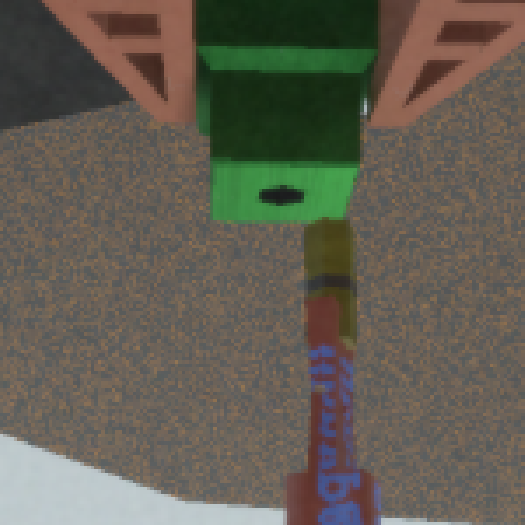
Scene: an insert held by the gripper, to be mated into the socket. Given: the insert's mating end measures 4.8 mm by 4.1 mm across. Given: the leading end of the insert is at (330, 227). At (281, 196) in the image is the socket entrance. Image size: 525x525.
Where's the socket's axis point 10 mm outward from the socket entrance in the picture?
(281, 293)

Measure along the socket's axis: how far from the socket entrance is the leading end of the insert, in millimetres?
8.1 mm

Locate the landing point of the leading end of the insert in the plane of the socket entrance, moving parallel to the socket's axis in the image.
(330, 139)

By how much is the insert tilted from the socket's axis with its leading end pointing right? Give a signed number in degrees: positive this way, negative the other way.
-1.0

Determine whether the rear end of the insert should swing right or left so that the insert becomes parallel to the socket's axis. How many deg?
1.0° left

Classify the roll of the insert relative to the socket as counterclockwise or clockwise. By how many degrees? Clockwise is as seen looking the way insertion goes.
Can't tell exactly from this view: somewhere between 3.0° counterclockwise and 35.0° counterclockwise. I'd look again from closer, or from another side.

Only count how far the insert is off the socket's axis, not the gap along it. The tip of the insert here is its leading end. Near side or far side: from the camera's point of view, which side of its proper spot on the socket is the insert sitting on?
Near side

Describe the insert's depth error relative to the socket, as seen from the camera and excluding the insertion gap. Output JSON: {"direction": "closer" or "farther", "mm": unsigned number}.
{"direction": "closer", "mm": 13.3}

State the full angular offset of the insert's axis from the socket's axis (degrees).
4.2
